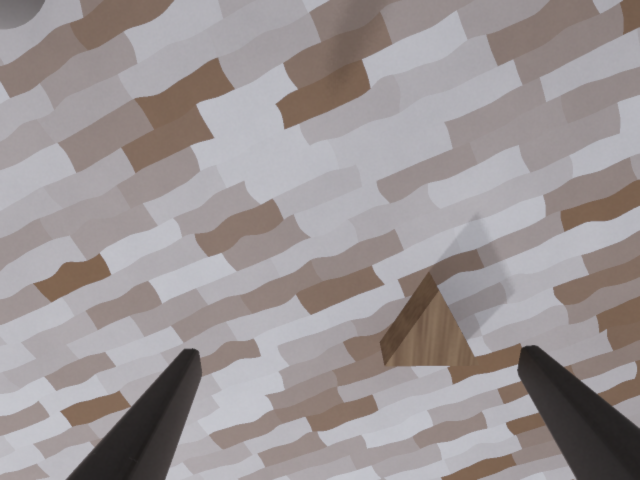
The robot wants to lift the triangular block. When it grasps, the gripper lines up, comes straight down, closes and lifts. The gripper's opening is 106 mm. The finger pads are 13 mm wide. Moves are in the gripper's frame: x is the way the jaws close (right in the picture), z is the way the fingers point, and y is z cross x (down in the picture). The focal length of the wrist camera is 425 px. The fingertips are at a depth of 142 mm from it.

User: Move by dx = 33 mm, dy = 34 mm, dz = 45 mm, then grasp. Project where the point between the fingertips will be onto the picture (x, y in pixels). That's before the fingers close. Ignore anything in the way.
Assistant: (423, 359)

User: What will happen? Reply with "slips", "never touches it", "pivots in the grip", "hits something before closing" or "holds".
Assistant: holds

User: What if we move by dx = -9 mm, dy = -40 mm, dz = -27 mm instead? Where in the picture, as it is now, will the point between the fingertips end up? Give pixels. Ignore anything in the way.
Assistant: (330, 293)

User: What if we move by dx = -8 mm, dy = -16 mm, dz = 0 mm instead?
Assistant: (335, 320)

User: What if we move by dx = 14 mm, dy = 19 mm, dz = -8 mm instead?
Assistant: (402, 422)

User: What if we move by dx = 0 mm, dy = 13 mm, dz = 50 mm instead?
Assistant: (350, 315)
